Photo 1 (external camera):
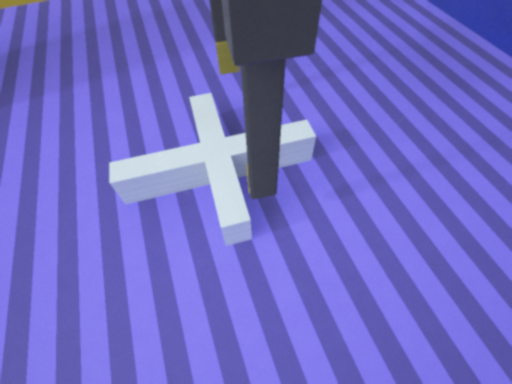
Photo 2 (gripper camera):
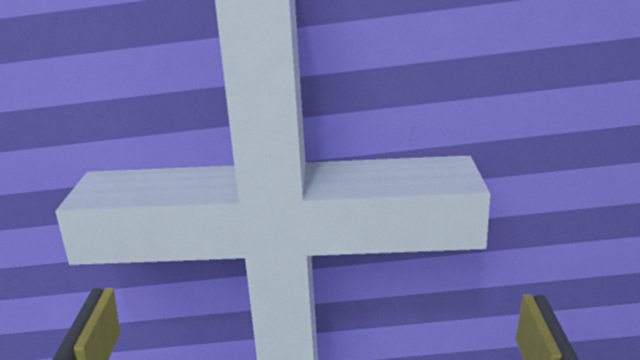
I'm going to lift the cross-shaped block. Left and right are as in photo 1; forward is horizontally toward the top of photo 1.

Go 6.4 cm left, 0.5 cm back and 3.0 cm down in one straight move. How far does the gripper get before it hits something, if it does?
About 1.6 cm
